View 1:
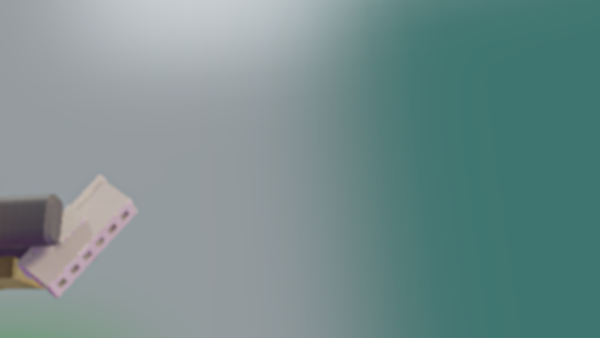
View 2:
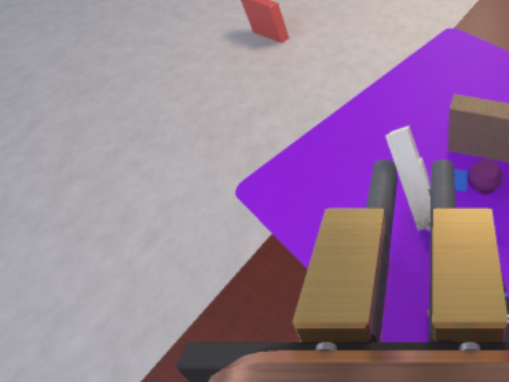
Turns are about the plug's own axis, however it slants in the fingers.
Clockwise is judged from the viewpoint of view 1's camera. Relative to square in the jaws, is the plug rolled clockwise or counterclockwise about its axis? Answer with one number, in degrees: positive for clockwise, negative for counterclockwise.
19
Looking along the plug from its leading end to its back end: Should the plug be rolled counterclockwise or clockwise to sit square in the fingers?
Counterclockwise
